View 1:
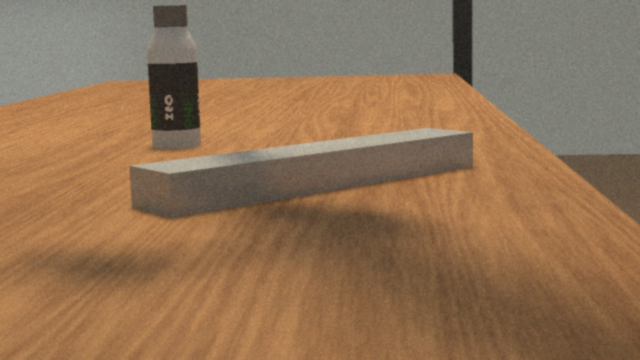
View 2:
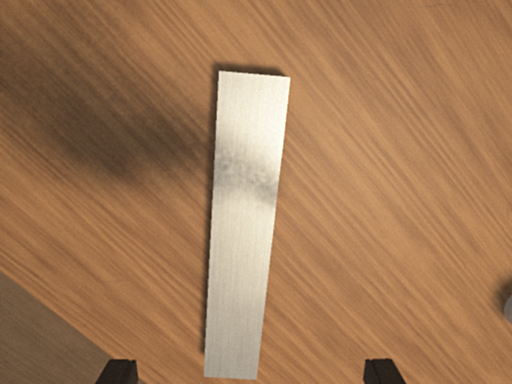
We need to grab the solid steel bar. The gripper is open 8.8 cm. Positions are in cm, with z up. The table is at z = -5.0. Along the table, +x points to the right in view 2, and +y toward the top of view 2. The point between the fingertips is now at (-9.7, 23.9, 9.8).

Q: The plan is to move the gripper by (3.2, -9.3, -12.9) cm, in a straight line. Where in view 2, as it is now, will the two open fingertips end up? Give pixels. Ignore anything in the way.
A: (236, 333) and (345, 332)

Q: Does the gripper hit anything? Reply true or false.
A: true
